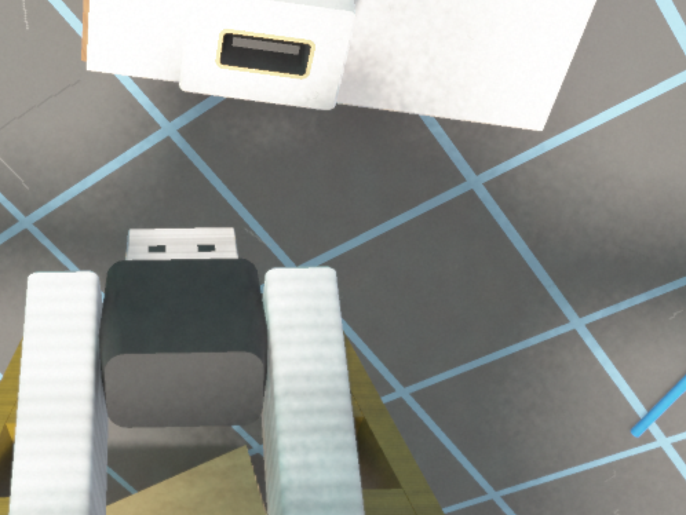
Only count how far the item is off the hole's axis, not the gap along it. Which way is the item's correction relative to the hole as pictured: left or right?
Right
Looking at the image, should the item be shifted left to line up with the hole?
No
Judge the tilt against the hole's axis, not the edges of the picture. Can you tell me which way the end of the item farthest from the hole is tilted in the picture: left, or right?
Right
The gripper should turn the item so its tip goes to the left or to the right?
So the tip goes to the right.
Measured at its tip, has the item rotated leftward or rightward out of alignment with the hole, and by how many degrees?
Leftward, 4°
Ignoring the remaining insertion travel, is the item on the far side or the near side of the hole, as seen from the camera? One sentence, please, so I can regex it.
It is on the far side.
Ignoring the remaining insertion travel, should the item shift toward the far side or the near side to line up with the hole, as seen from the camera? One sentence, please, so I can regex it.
It should shift toward the near side.
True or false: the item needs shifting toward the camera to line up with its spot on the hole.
True
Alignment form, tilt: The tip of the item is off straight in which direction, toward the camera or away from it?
The tip is off straight by 15° away from the camera.
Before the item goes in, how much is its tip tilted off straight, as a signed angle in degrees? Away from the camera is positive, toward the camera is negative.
+15°
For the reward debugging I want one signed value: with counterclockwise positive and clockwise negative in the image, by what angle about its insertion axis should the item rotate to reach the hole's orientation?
-7°
